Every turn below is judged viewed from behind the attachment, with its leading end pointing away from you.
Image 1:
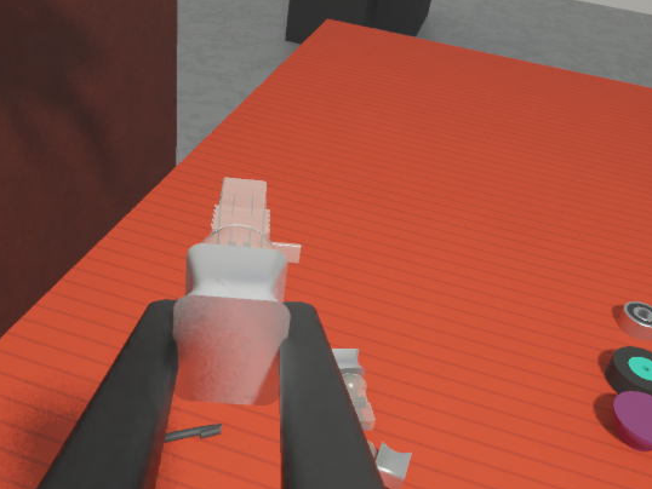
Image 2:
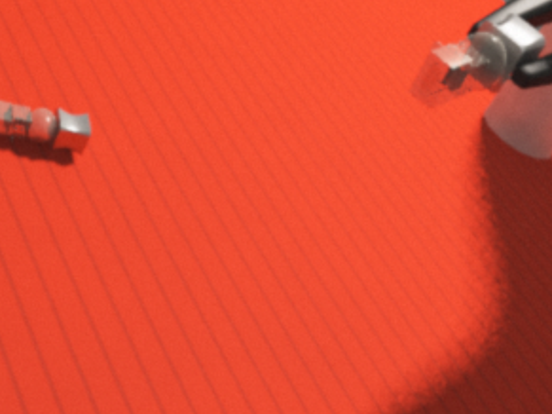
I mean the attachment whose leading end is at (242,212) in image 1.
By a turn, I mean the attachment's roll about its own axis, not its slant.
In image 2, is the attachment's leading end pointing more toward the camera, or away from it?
toward
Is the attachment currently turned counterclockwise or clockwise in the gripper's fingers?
clockwise
